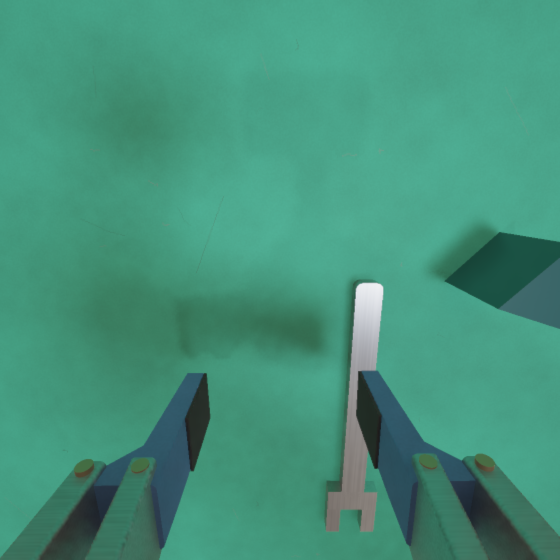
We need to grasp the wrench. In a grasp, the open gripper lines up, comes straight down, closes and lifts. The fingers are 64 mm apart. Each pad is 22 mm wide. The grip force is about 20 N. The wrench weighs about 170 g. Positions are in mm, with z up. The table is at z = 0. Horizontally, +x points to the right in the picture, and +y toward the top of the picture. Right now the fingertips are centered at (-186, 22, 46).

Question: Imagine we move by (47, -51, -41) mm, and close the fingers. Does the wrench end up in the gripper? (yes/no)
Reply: yes

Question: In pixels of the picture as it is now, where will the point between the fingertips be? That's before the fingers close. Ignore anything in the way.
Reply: (360, 427)

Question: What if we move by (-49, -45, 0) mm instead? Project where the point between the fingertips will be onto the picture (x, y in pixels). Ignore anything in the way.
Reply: (178, 479)

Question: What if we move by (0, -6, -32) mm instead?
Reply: (282, 368)
